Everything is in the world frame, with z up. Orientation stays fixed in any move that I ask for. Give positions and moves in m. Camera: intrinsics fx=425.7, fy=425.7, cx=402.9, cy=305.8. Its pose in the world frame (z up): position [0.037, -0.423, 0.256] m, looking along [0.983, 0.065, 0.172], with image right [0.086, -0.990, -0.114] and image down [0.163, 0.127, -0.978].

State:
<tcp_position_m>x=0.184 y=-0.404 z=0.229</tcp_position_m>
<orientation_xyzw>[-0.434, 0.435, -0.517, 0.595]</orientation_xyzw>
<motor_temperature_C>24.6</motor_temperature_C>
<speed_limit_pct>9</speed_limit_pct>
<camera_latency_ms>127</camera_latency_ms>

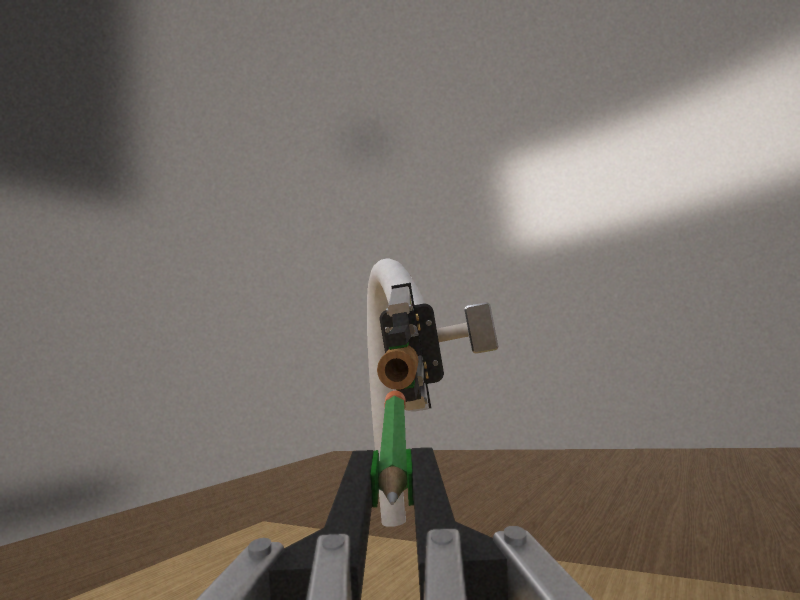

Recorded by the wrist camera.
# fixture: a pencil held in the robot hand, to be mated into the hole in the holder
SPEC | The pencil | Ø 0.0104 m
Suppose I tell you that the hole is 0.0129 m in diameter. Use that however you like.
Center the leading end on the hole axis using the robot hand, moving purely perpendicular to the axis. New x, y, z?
x=0.182 y=-0.405 z=0.242
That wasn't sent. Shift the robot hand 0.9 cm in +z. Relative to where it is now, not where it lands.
x=0.000 y=0.000 z=0.009
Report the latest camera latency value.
127 ms
